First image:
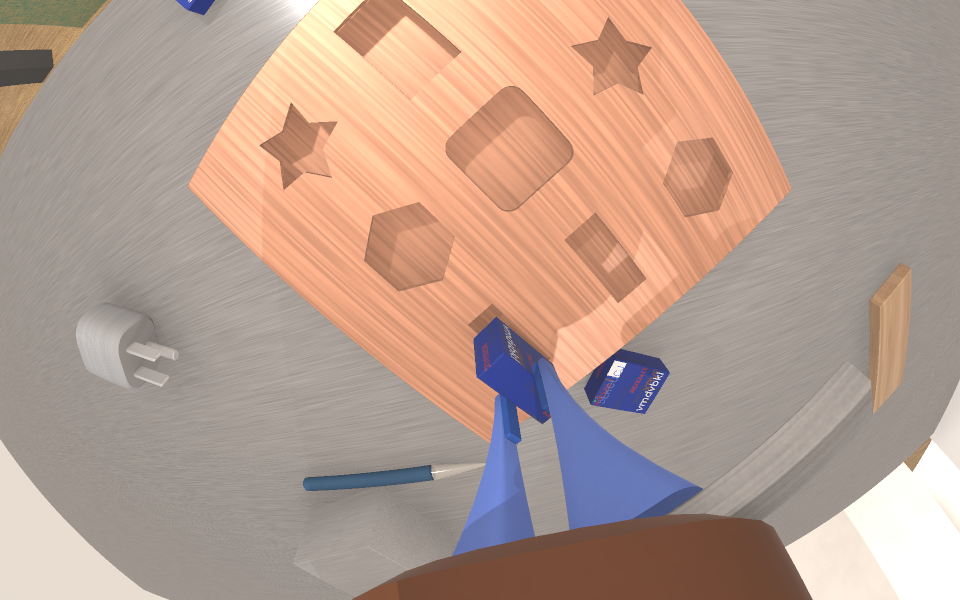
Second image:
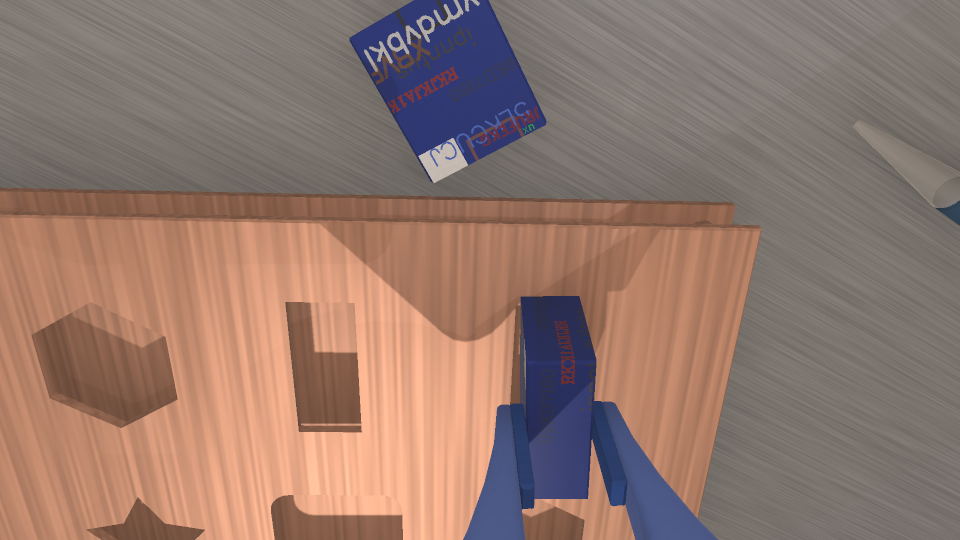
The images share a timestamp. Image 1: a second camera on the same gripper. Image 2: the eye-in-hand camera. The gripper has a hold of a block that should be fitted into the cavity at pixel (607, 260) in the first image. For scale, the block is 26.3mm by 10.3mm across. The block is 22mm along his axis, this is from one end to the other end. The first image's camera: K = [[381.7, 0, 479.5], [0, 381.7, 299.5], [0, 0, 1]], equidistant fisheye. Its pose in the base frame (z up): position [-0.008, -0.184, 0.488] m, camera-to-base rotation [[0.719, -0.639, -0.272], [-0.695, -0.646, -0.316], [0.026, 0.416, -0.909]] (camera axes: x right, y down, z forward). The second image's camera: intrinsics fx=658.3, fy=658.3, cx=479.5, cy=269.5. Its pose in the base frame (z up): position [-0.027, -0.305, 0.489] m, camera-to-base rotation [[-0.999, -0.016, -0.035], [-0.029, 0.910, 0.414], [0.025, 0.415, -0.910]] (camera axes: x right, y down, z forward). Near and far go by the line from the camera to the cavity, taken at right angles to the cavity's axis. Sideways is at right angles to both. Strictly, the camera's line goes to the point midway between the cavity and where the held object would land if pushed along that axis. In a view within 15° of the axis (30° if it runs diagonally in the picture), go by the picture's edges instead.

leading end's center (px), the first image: (514, 351)
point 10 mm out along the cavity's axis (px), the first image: (619, 271)
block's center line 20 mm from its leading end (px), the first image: (524, 388)
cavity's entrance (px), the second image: (325, 370)
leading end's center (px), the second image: (547, 359)
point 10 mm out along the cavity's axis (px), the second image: (314, 402)
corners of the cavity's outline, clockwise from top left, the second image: (285, 301), (354, 302), (361, 432), (298, 431)
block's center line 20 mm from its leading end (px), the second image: (557, 428)
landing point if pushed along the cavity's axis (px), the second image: (547, 358)
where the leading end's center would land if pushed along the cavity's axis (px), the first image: (514, 350)

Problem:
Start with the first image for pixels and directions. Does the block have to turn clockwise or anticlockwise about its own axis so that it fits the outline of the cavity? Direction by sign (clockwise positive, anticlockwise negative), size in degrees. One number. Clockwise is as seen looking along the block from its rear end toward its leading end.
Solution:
3

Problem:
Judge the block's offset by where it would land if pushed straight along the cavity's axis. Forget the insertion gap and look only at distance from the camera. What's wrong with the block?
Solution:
Too far from the camera.

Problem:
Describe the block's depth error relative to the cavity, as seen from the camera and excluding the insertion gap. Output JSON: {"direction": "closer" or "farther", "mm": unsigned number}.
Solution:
{"direction": "farther", "mm": 13.9}

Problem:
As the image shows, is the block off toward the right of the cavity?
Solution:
No

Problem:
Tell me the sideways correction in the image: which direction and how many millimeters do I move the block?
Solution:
Right, 38.5 mm

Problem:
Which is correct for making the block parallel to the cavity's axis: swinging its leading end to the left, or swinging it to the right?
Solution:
right

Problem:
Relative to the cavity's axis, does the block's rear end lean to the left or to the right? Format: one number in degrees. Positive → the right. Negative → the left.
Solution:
2
